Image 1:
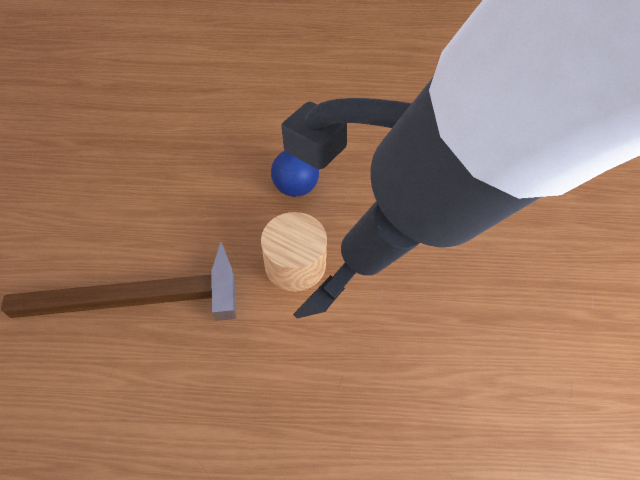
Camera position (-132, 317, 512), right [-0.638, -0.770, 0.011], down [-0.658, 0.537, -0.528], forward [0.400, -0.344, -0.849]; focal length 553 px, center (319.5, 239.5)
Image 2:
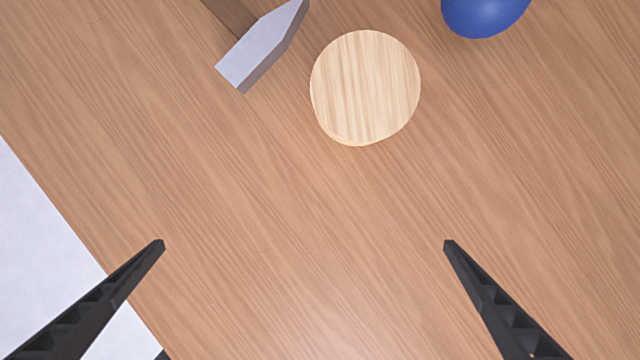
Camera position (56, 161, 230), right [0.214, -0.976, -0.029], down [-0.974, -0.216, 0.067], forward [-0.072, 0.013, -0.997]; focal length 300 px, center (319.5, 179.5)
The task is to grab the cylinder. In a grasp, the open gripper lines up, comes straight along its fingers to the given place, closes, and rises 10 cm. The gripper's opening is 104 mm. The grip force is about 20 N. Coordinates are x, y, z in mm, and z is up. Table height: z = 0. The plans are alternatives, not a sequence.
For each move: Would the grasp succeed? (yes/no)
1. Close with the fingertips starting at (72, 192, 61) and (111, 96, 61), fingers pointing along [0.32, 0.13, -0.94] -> no
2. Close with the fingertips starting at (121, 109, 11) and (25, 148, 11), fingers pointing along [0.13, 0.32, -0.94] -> no
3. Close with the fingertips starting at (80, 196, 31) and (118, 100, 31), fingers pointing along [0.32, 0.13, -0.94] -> yes
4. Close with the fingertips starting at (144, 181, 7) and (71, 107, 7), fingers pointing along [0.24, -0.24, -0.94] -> yes
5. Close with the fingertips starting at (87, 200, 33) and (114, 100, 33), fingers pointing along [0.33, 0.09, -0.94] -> yes
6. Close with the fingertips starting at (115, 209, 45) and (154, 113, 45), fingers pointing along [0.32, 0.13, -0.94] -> no
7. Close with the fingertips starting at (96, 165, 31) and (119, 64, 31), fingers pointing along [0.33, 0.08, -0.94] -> no
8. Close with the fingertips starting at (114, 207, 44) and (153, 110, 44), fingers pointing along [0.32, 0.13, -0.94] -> no
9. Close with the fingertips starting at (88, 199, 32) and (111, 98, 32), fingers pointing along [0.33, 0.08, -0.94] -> yes
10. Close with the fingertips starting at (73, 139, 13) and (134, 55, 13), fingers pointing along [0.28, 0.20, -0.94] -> no
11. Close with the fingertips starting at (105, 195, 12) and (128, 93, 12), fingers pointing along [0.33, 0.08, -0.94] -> yes
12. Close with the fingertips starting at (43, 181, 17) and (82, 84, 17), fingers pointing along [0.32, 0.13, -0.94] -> no
